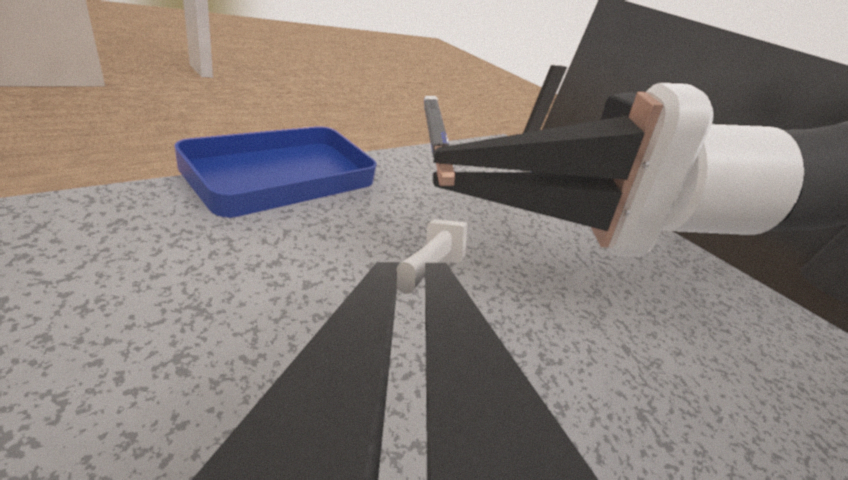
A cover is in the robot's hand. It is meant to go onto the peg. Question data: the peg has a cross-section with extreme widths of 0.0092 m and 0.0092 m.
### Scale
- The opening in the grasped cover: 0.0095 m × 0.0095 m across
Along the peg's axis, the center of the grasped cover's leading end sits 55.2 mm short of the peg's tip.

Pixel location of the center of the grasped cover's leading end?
[448, 238]
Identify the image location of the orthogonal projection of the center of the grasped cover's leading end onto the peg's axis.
[458, 231]
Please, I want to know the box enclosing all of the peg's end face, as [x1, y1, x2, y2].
[441, 175, 453, 185]
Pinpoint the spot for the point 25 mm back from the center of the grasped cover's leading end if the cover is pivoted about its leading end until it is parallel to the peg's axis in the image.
[454, 269]
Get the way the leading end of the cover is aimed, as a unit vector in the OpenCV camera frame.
[0.29, -0.21, 0.93]
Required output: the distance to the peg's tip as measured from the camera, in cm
25.2 cm
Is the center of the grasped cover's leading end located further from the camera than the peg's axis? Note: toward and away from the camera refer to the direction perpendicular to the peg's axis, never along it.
Yes
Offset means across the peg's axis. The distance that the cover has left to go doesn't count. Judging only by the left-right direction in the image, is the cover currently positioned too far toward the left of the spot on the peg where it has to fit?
Yes
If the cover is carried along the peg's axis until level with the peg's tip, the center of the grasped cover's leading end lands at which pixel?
[439, 186]
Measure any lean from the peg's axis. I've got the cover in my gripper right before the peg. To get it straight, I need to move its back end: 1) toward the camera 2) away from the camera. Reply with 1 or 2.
2
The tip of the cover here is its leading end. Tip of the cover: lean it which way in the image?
Left
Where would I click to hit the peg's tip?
[447, 180]
